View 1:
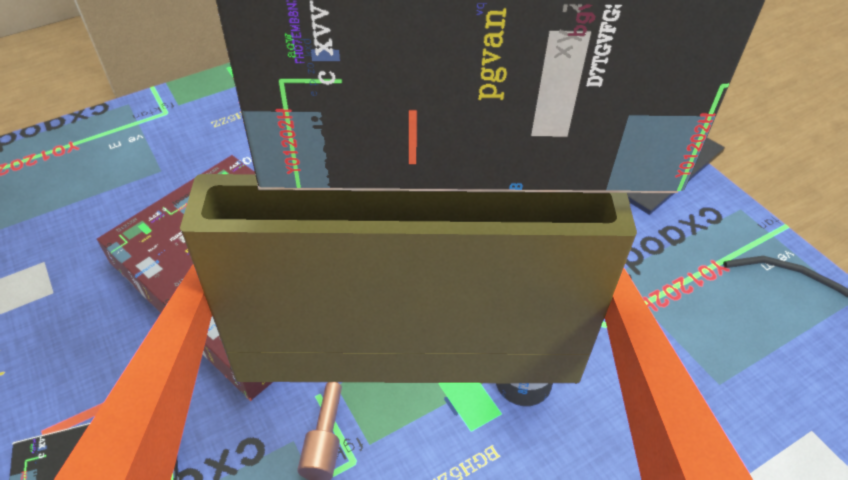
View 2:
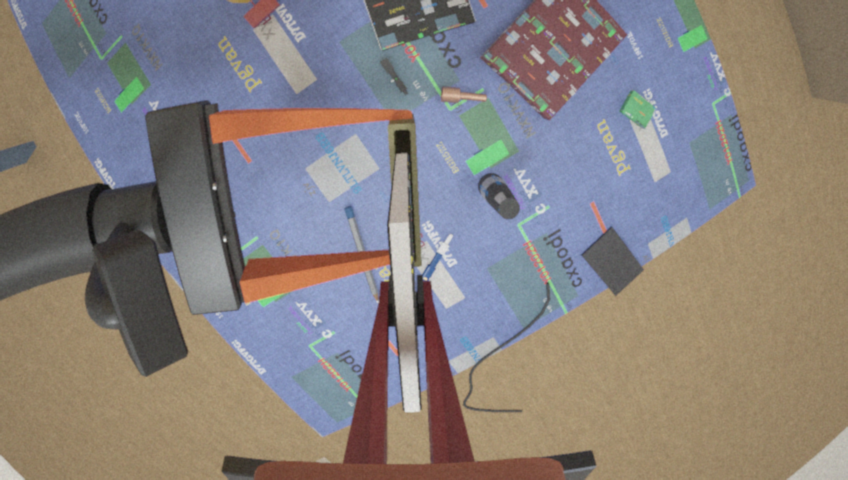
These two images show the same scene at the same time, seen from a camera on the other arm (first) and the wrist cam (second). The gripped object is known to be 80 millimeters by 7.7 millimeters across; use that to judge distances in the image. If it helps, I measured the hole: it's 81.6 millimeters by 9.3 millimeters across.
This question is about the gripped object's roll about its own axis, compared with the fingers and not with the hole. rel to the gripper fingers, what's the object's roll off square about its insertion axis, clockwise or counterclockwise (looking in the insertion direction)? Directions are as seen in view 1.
counterclockwise

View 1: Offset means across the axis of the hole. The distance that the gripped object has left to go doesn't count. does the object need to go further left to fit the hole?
yes

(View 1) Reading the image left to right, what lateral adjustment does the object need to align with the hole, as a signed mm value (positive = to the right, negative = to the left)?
-12 mm

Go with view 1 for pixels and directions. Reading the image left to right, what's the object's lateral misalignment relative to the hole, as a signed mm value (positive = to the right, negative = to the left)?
+12 mm
